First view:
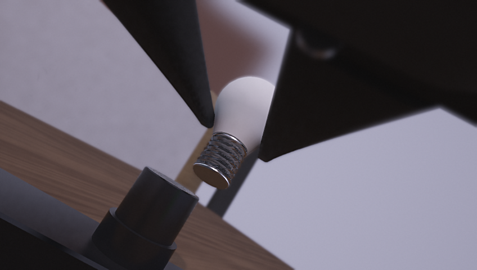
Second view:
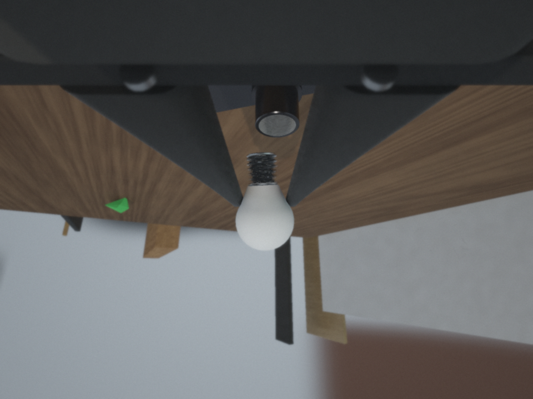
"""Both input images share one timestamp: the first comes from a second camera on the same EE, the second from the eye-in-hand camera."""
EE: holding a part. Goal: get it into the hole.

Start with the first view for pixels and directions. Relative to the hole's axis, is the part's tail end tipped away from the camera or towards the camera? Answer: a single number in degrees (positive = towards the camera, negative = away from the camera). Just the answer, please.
-21

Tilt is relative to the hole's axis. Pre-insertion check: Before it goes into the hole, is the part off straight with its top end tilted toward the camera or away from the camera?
Its top end is tilted 21° away from the camera.

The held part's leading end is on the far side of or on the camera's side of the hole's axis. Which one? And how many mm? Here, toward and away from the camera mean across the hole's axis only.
far side, 13.0 mm

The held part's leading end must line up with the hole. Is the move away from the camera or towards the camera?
towards
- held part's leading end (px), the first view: (209, 177)
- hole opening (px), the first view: (173, 182)
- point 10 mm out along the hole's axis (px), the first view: (188, 157)
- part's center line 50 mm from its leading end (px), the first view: (262, 92)
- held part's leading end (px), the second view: (261, 154)
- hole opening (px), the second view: (277, 126)
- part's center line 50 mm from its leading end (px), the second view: (266, 244)
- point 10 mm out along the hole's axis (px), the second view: (277, 144)
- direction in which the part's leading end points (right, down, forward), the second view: [-0.05, -1.00, -0.06]
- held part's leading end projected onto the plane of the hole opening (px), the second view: (261, 141)
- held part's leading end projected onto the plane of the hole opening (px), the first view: (198, 195)
